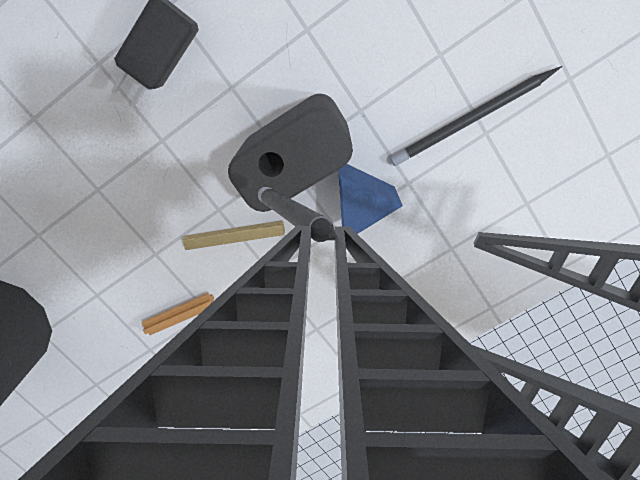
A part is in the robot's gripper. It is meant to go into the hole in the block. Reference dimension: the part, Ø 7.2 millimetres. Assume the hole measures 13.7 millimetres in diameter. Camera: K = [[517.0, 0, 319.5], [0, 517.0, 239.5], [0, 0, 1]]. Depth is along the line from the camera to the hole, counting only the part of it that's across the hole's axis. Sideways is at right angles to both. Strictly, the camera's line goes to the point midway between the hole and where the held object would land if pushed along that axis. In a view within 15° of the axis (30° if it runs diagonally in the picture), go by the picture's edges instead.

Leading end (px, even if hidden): (265, 194)
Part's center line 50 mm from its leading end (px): (286, 207)
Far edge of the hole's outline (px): (266, 176)
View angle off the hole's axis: 15°
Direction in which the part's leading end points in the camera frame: [-0.25, -0.18, 0.95]
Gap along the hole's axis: 45.3 mm
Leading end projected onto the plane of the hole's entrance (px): (274, 169)
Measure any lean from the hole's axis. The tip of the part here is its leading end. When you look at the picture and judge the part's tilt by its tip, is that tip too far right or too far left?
The tip is too far left.
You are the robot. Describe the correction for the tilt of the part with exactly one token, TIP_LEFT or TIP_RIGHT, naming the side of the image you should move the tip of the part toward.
TIP_RIGHT
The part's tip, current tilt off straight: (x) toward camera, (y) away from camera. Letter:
y
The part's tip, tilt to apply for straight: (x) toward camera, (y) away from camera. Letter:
x
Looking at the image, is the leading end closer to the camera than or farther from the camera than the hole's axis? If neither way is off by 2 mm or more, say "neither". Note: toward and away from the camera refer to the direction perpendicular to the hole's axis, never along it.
neither
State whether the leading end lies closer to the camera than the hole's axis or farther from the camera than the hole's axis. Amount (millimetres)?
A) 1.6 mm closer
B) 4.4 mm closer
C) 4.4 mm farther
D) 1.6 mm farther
D
